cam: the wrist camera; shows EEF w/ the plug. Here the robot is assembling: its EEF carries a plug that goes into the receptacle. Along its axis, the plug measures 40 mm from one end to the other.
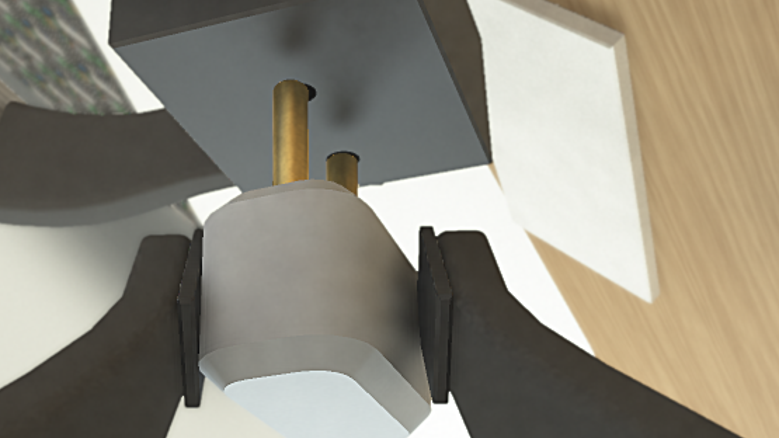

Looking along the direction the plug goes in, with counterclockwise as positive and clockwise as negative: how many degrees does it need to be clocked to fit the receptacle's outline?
-1.5°

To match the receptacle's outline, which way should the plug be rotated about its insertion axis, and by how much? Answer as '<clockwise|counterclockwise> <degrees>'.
clockwise 1.5

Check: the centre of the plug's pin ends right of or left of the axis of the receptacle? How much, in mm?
0.5 mm left

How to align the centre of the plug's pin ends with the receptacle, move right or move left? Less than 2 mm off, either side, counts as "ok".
ok

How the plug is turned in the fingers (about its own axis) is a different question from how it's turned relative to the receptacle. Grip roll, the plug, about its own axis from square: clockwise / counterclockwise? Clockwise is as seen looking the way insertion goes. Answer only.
counterclockwise

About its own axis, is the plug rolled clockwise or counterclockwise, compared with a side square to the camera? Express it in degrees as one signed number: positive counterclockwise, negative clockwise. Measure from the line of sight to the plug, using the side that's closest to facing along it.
+20.5

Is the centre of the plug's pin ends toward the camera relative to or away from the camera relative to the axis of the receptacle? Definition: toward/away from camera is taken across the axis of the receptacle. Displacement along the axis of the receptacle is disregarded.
toward

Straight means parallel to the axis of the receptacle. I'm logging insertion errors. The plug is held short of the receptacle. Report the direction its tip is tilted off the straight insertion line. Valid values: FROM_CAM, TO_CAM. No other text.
FROM_CAM

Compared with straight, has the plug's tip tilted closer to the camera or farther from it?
Farther from the camera.

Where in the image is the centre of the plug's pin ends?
(317, 125)

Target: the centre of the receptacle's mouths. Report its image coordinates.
(321, 128)

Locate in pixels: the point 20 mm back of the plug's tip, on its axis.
(319, 259)

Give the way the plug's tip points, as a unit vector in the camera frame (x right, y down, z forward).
[-0.01, -0.90, 0.44]

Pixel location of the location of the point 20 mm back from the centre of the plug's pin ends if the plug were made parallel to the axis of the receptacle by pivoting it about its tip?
(319, 261)

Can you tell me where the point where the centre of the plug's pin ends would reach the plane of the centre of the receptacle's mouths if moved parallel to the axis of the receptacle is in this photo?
(317, 105)

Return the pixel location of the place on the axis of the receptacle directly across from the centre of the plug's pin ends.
(321, 146)

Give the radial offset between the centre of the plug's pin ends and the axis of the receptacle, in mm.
5.8
